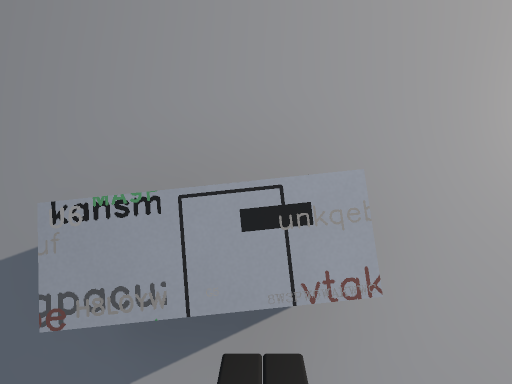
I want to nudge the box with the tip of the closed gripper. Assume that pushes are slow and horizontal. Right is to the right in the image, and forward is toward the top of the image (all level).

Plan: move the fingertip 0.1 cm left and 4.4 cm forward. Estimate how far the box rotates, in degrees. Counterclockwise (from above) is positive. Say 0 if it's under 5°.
27

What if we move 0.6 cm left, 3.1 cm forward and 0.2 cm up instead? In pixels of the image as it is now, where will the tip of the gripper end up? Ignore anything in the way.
(239, 249)

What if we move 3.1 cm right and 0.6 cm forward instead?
(379, 341)

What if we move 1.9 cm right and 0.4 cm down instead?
(331, 361)

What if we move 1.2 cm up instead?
(261, 379)
